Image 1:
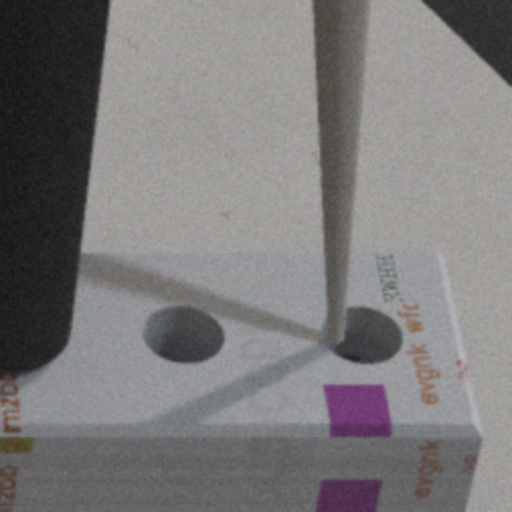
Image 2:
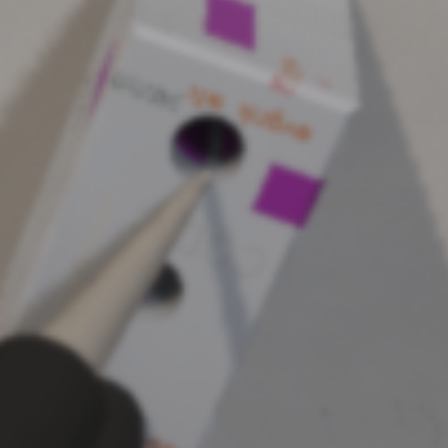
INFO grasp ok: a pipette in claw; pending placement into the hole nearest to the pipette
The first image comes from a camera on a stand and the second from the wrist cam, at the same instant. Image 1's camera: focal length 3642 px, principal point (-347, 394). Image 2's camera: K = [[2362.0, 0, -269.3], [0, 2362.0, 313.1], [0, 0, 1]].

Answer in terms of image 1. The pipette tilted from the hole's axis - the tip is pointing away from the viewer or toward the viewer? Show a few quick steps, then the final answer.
If it were straight, the pipette would be seen about 46° from end-on
It's seen about 56° from end-on
Its tail end leans 56 - 46 = 10° away from the viewer, so its tip points toward the viewer
=> Toward

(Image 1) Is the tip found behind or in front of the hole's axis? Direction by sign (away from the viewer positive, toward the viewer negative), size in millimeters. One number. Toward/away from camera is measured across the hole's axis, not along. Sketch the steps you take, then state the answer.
Image 1: tip at (335, 339), hole at (361, 335)
Image 2: tip at (205, 176), hole at (207, 149)
Let g be the gap along the axis, d the offset away from image 1's camera, and s the offset to the right in image 1
s ≈ -2.2 mm
In image 1 it looks -0.8 mm out along the axis: 0.72 g + 0.69 d = -0.8
In image 2 it looks 0.0 mm across the axis (right is positive): -0.84 d + 0.54 s = 0.0
Solving: g = 0.2 mm, d = -1.4 mm
=> -1.4

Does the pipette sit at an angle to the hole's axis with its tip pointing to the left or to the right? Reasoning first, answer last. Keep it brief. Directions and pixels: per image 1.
Tip at (335, 339)
20 mm back along its center line: (339, 147)
If it were straight, that would be at (367, 174)
The difference has a component of 33.5 px to the left
At about 11.77 px/mm, that's 33.5 / 11.77 = 2.8 mm
Its tail end leans asin(2.8 / 20) = 8° that way, so its tip points to the right
=> Right

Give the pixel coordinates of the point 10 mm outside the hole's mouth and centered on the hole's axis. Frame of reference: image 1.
(378, 254)

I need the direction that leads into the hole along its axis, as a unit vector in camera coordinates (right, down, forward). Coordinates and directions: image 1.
[0.00, 0.70, 0.72]

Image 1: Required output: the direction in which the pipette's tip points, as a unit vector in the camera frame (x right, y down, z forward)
[0.09, 0.82, 0.56]

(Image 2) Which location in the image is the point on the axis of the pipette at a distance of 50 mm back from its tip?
(53, 378)

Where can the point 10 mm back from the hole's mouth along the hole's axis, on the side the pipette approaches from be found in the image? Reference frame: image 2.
(204, 183)

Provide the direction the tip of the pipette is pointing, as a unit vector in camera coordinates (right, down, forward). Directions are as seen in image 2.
[0.41, -0.38, 0.83]

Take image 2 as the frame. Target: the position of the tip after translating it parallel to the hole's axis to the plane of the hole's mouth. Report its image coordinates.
(205, 175)

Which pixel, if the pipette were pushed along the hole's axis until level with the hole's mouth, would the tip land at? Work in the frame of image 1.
(335, 341)

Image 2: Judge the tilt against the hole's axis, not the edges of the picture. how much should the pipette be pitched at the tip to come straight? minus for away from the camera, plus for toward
-2°

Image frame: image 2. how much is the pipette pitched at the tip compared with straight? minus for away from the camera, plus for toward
+2°
